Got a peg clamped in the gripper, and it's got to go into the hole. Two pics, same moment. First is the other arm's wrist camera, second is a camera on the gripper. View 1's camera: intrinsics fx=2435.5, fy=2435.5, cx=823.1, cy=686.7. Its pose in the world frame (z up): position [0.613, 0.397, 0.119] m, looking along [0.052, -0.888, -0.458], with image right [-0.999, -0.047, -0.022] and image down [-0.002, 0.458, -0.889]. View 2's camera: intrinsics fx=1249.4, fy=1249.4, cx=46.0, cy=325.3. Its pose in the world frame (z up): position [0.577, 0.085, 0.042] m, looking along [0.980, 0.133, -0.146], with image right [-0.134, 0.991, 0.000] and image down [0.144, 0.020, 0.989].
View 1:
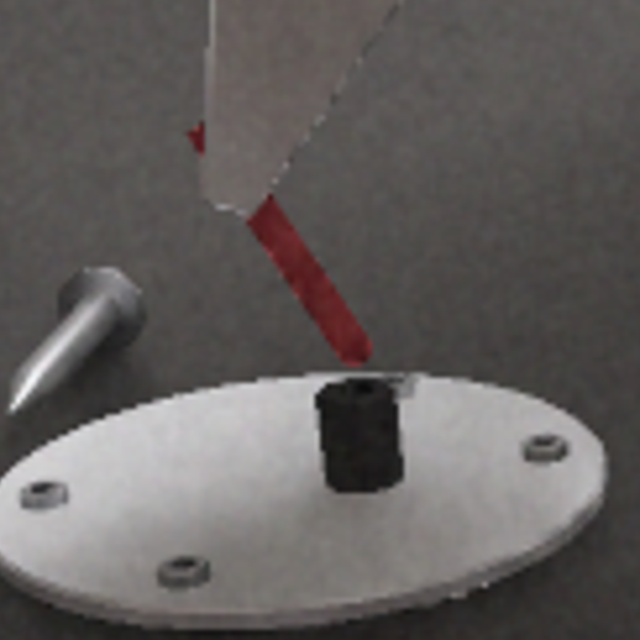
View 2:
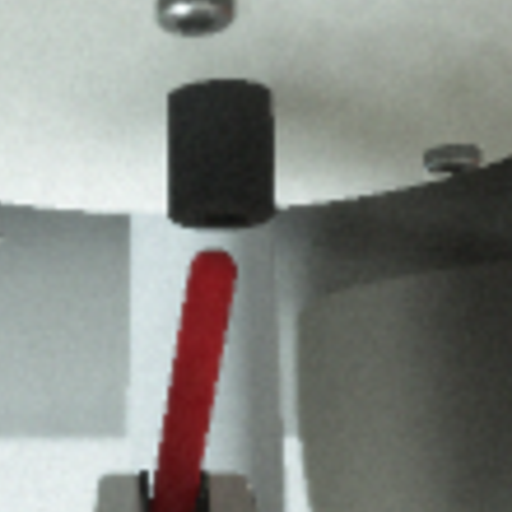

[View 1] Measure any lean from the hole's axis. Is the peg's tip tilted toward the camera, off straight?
Yes.

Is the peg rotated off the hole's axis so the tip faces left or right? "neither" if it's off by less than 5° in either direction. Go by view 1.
right

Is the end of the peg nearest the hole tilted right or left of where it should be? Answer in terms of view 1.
right

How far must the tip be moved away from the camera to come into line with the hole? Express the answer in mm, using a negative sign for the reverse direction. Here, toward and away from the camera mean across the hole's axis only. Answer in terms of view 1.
-1

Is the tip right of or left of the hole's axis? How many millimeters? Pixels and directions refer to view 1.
2 mm right

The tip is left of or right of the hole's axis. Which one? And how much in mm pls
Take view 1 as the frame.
2 mm right
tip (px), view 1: (364, 363)
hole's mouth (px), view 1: (354, 389)
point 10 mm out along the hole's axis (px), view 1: (345, 312)
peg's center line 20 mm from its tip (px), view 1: (269, 223)
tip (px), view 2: (216, 249)
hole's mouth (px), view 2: (221, 219)
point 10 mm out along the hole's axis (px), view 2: (224, 326)
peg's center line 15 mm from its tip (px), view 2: (190, 399)
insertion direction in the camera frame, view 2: [0.00, -0.99, 0.15]
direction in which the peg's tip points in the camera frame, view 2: [0.12, -0.93, -0.35]
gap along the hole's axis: 3 mm
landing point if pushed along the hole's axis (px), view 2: (216, 216)
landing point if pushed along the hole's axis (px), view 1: (367, 387)
